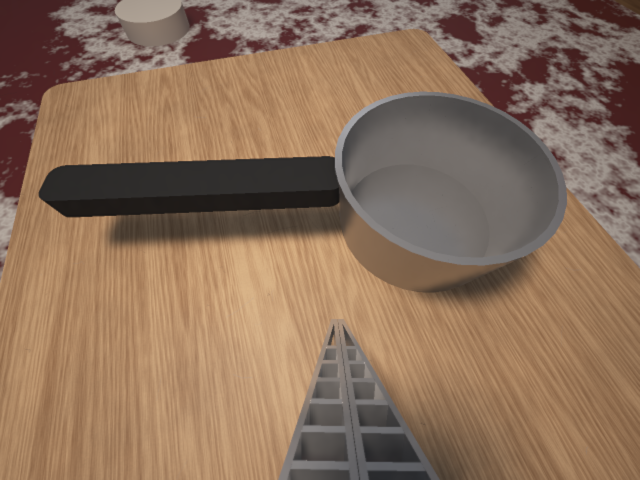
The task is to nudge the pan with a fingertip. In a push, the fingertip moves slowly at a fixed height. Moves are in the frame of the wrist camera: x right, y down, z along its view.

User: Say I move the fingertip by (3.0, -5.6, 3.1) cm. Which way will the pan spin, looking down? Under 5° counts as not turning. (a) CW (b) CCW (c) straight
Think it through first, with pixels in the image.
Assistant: The push goes from (337, 322) to (382, 217).
In the image, it goes mostly up.
The center of mass is at (404, 201). Projected to the push's height, it's at (399, 213).
The push's line passes left of the center of mass.
Pushing up, left of the center of mass, turns it clockwise.
Answer: a
